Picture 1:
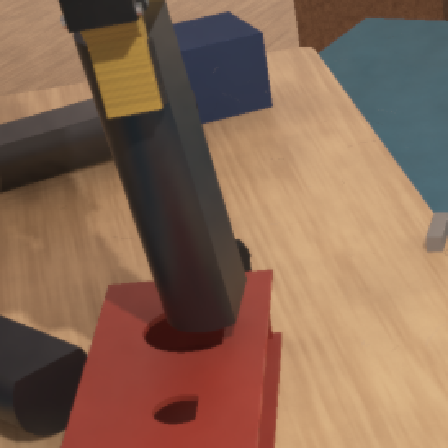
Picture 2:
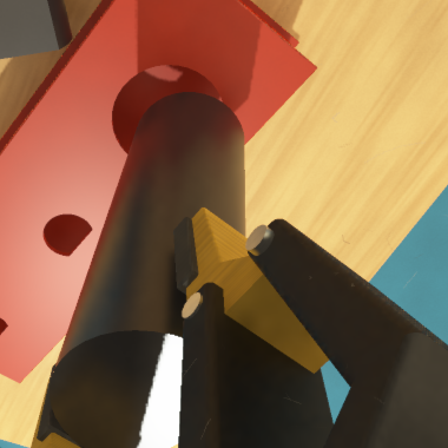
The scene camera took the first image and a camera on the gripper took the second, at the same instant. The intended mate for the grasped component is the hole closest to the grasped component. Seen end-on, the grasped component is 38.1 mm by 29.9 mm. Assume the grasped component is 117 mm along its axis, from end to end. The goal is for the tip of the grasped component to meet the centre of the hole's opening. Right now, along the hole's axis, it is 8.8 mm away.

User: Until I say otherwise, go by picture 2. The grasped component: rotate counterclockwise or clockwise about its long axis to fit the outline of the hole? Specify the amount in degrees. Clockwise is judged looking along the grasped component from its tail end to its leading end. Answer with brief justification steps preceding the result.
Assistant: Across its leading end, its midline runs from [158, 114] to [219, 172]
Matched to the hole, that would run from [155, 117] to [222, 169]
So it's rolled about 6° clockwise
So: Counterclockwise, 6°
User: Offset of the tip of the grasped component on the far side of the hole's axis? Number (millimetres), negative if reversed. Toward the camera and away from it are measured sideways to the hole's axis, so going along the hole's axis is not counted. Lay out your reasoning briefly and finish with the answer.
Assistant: Picture 2: leading end at [189, 144], hole at [168, 119]
Picture 1: leading end at [214, 304], hole at [194, 327]
Let g be the gap along the axis, d the offset away from picture 2's camera, and s the offset to the right in picture 2
s ≈ 6.4 mm
In picture 2 it looks 9.0 mm out along the axis: 0.4 g + 0.92 d - 0.03 s = 9.0
In picture 1 it looks 7.3 mm out along the axis: 0.89 g - 0.36 d + 0.27 s = 7.3
Solving: g = 8.8 mm, d = 6.2 mm
So: 6.2
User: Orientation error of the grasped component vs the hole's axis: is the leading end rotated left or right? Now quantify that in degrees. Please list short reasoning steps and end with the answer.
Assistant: Leading end at [189, 144]
50 mm back along its center line: [177, 220]
If it were straight, that would be at [201, 221]
The difference has a component of 23.5 px left
At about 3.59 px/mm, that's 23.5 / 3.59 = 6.5 mm
Its tail end leans asin(6.5 / 50) = 7° that way, so its leading end points right
So: Right, 7°
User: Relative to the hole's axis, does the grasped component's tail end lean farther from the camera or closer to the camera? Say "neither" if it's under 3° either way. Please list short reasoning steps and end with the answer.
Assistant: If it were straight, the grasped component would be seen about 26° from end-on
It's seen about 26° from end-on
Its tail end leans 26 - 26 = 0°
So: neither
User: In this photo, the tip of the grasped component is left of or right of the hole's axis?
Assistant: Right
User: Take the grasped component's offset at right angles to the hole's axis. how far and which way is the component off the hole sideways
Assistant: 6.4 mm right
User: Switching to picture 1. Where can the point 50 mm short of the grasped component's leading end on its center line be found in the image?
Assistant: [179, 191]
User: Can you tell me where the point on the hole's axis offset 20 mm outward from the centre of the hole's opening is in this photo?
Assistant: [186, 281]
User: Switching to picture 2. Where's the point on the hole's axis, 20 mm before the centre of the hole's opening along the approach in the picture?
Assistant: [170, 144]
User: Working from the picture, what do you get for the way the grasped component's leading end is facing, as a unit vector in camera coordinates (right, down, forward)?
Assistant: [0.12, -0.50, 0.86]
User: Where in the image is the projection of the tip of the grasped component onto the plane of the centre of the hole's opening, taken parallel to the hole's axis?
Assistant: [187, 133]
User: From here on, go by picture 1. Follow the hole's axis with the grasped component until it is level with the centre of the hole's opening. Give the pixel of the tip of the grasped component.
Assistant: [217, 324]
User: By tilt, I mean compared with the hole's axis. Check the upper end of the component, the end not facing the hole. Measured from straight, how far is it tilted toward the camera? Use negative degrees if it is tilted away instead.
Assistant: 4°
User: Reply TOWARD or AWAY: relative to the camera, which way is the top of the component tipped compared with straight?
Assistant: TOWARD
